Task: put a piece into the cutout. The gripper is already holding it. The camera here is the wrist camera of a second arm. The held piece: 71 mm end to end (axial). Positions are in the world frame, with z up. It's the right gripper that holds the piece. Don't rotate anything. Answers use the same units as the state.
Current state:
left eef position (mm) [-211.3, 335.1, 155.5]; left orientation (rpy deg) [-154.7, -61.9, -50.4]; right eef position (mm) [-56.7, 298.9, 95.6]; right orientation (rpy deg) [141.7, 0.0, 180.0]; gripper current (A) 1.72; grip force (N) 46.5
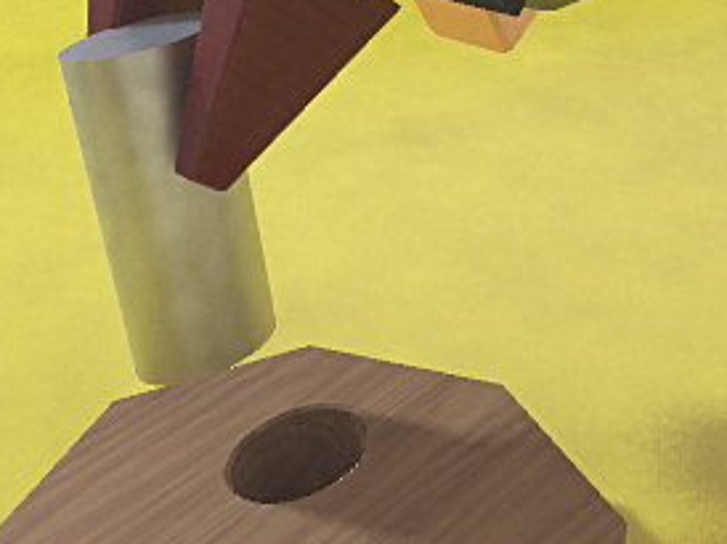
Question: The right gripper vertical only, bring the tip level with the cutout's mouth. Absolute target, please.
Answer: [-56.7, 298.9, 73.0]
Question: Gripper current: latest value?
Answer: 1.72 A
